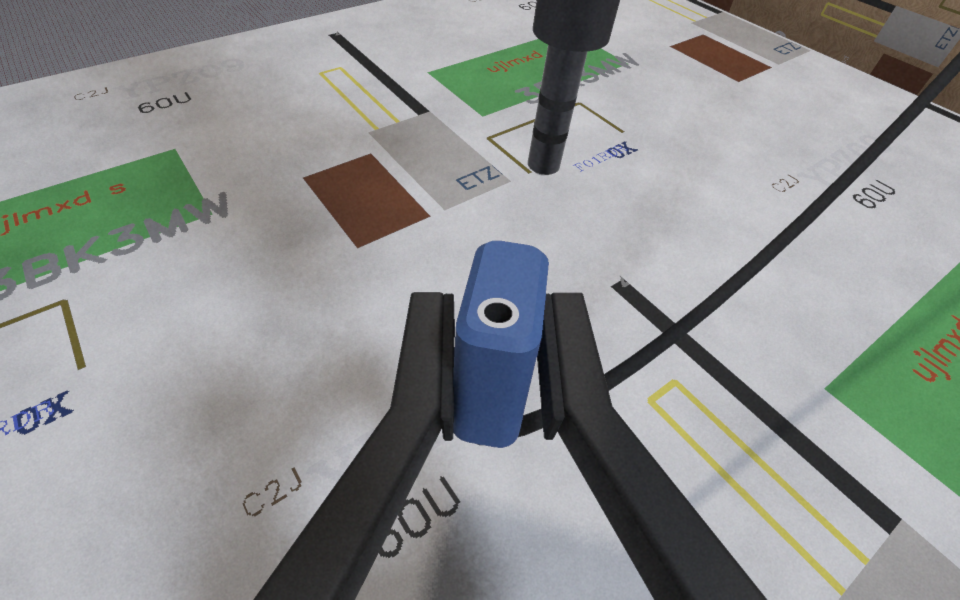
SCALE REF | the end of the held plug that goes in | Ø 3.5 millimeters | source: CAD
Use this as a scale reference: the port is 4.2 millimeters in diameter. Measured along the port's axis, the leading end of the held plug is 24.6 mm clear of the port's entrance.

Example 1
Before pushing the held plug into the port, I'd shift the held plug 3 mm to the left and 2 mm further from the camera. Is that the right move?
No. Tilt the held plug's rear end 7 deg further from the camera, pivoting on its leading end. Then make that move, and push it straight in.
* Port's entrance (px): (498, 312)
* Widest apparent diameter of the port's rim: 29 px
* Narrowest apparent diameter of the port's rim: 21 px
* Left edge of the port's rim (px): (483, 310)
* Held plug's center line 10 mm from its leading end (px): (561, 78)
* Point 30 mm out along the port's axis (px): (525, 109)
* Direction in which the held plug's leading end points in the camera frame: [-0.07, 0.62, 0.78]
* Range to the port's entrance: 7.2 cm
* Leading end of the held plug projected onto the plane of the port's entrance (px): (515, 323)
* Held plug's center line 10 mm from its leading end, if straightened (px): (559, 72)
